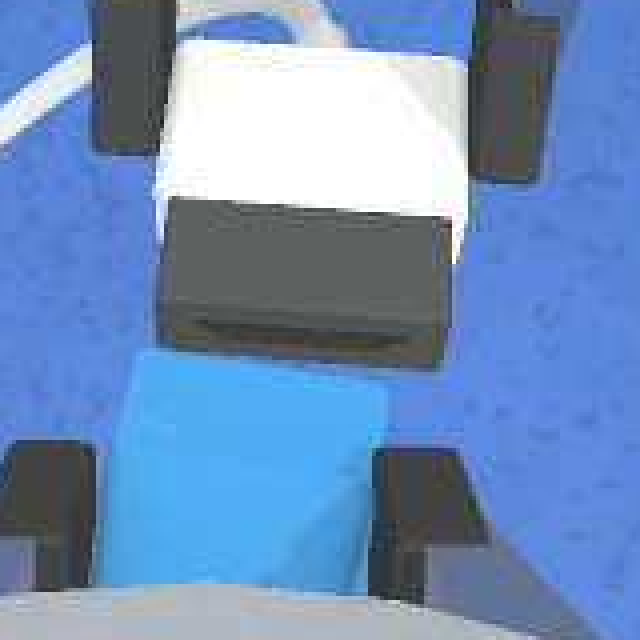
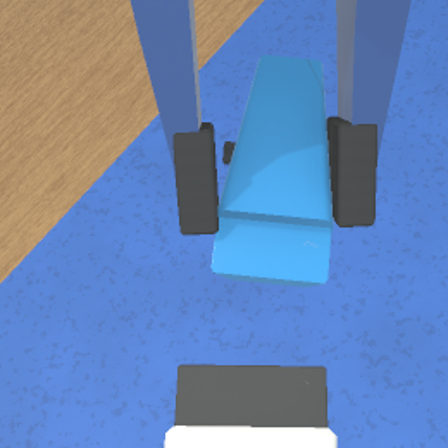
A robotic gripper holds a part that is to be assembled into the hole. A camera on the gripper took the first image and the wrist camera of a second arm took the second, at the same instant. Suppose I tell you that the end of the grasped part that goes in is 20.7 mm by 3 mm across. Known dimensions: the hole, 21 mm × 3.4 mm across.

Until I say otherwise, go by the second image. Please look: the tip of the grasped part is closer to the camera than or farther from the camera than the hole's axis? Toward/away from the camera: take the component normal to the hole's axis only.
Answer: Closer
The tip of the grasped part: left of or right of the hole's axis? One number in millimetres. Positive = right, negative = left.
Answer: +2.8
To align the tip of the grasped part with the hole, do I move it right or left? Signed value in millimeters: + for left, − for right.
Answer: +2.8
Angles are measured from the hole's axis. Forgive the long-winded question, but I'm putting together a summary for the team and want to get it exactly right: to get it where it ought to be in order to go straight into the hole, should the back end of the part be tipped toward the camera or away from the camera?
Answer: Away
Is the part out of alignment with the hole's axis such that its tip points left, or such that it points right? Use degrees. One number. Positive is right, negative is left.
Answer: -5
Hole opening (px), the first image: (299,337)
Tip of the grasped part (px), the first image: (262,375)
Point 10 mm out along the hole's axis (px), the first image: (292,432)
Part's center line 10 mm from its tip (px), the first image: (241,482)
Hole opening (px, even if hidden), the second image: (252,372)
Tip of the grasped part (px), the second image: (268,280)
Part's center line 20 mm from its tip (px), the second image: (278,180)
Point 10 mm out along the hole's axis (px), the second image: (253,323)
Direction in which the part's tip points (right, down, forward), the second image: [-0.10, 0.96, -0.27]
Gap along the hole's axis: 12.6 mm
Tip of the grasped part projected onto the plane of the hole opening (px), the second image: (268,348)
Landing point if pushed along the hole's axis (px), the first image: (274,247)
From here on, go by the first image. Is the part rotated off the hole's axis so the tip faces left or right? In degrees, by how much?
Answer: 5 degrees right
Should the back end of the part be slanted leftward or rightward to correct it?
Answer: It should be slanted rightward.
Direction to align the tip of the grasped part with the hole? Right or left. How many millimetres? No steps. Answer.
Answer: 3.0 mm right
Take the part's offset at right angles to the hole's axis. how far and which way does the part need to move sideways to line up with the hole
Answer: 3.0 mm right
